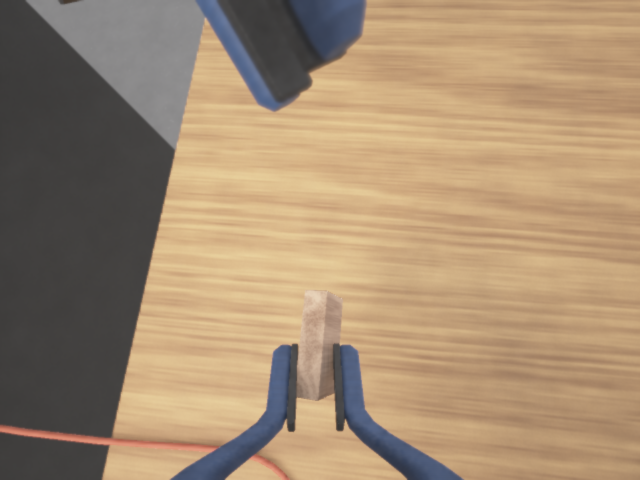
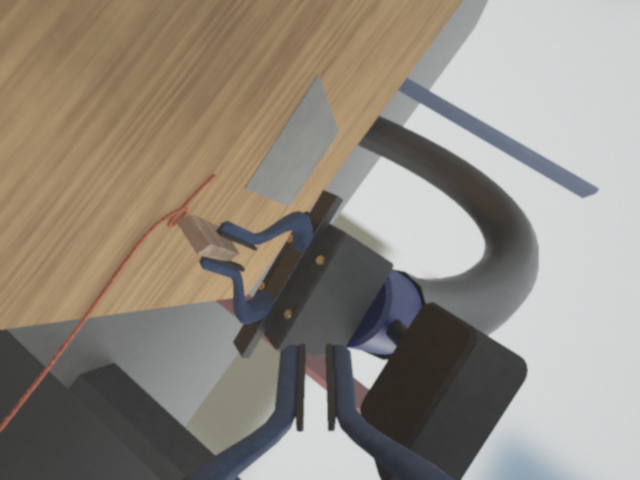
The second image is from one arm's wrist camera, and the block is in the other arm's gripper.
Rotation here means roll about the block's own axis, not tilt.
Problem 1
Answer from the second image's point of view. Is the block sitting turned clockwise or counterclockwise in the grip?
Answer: Clockwise

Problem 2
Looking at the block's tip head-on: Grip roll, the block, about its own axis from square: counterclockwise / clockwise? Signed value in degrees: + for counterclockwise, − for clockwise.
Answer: -21

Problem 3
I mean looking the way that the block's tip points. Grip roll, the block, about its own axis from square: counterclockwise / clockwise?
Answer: Counterclockwise
